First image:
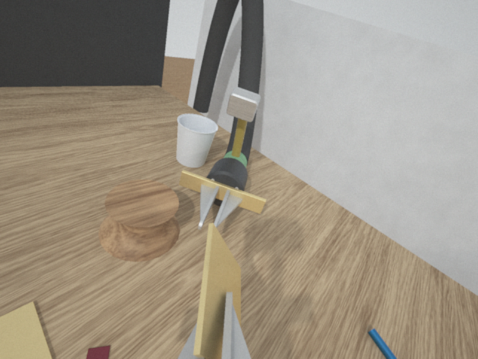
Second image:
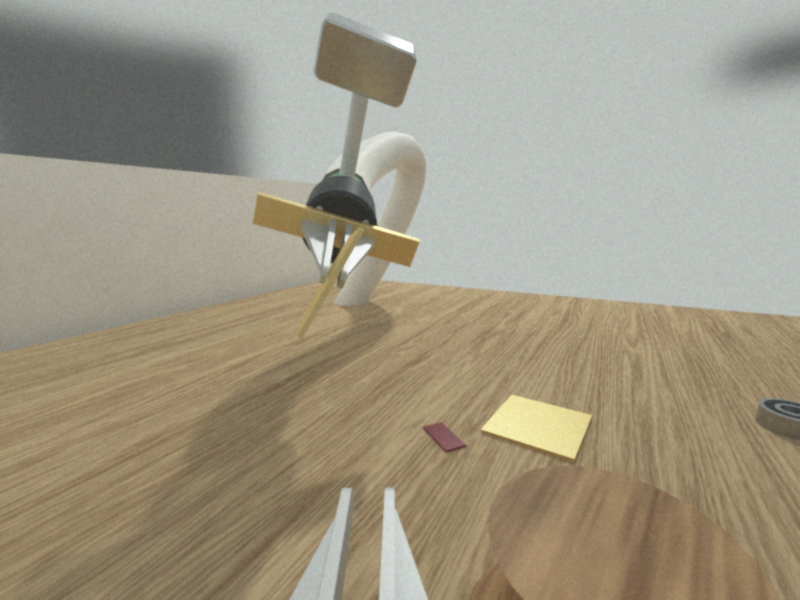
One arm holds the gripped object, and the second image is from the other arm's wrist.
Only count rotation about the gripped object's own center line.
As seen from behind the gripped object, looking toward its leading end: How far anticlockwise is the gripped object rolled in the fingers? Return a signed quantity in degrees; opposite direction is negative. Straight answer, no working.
16

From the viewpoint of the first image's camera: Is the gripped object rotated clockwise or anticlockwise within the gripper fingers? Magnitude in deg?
Anticlockwise, 16°

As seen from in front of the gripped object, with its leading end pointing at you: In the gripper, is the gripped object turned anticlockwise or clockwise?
Clockwise
